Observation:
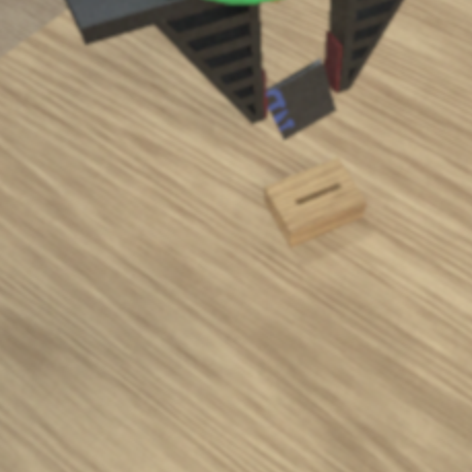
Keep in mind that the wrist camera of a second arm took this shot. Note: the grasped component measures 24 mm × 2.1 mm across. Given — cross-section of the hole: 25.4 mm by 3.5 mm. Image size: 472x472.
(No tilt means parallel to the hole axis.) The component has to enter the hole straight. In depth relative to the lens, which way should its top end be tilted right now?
Away from the lens

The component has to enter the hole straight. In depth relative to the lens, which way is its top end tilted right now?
Toward the lens

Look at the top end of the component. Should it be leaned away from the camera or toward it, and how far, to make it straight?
Away from the camera, 10 degrees

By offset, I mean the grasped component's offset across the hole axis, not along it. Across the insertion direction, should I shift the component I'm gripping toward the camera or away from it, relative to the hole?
I should shift it away from the camera.

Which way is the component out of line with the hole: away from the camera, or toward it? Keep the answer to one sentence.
It is out of line toward the camera.

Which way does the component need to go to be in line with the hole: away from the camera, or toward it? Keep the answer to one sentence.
It needs to go away from the camera.

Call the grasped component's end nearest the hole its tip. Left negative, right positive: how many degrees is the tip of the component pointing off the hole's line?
14°

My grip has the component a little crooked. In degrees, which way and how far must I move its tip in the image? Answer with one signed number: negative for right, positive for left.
14°

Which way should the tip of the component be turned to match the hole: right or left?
Left

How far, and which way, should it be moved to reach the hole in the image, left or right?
7.4 mm right

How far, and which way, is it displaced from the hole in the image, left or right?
7.4 mm left

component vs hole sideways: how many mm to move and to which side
7.4 mm, right
